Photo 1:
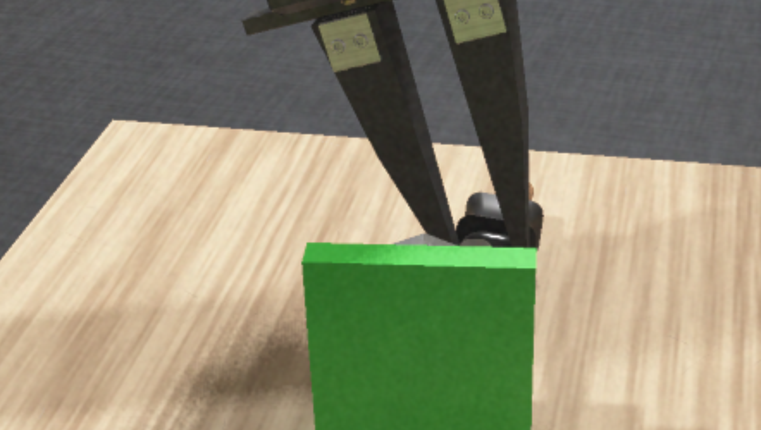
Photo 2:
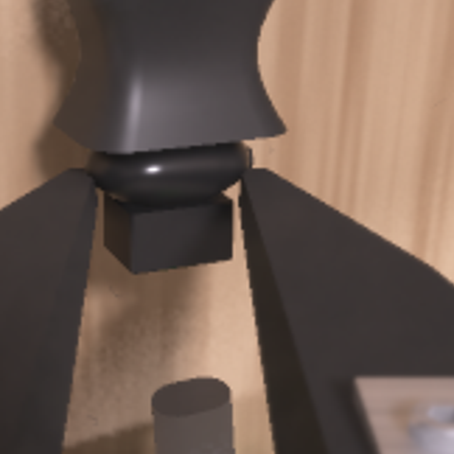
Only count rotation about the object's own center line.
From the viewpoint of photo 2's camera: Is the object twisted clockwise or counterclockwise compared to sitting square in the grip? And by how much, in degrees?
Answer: Counterclockwise, 22°
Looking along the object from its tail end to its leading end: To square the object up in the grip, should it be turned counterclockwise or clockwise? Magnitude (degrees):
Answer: Clockwise, 22°
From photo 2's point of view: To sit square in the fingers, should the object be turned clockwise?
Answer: Yes
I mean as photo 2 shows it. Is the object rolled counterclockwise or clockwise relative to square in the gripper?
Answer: Counterclockwise
